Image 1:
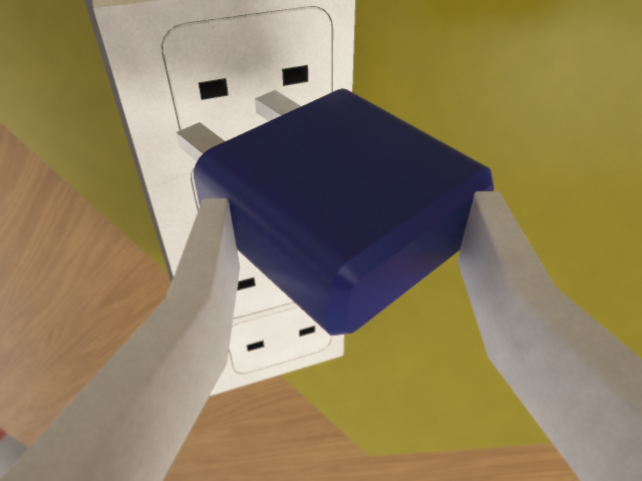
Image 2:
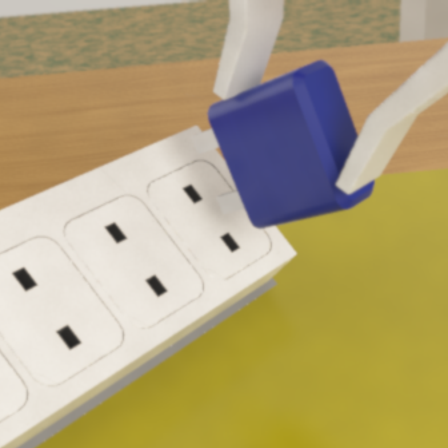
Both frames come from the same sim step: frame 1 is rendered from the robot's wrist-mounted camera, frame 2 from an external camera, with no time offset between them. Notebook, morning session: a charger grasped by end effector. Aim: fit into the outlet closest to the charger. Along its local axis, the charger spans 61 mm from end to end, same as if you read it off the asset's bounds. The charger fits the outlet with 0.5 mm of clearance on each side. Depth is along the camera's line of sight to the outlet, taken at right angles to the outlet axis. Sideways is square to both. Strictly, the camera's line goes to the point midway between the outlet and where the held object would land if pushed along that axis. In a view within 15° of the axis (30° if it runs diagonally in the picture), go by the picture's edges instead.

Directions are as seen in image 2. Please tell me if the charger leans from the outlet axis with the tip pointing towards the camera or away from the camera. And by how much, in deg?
9 deg away

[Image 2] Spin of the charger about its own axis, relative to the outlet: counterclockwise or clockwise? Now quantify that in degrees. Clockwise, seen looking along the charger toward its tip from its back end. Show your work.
Across its tip, its midline runs from [194, 135] to [226, 212]
Matched to the outlet, that would run from [194, 135] to [226, 212]
So it's rolled about 0°
Final answer: 0 deg

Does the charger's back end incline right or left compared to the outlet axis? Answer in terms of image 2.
right

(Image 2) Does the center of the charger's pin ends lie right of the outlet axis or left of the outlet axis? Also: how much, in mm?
10.0 mm left

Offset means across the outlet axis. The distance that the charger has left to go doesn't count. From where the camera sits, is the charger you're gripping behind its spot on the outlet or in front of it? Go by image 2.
Behind

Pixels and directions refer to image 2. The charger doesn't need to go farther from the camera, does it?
No, it doesn't.
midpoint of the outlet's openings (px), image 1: [255, 82]
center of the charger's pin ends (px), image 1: [227, 116]
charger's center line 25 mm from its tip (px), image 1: [295, 164]
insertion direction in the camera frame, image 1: [-0.33, -0.65, 0.69]
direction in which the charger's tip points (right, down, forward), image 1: [-0.67, -0.53, 0.52]
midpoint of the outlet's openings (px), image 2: [211, 218]
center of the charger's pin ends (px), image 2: [210, 174]
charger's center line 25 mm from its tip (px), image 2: [258, 159]
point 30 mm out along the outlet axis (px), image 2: [252, 170]
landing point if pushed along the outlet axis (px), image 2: [192, 195]
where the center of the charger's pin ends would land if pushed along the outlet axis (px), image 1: [216, 90]

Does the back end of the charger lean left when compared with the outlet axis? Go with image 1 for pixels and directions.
no

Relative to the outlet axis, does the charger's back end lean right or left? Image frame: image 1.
right

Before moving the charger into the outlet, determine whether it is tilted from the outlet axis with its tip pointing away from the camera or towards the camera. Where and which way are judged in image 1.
towards

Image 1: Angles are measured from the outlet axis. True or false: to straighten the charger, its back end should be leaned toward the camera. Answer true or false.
true
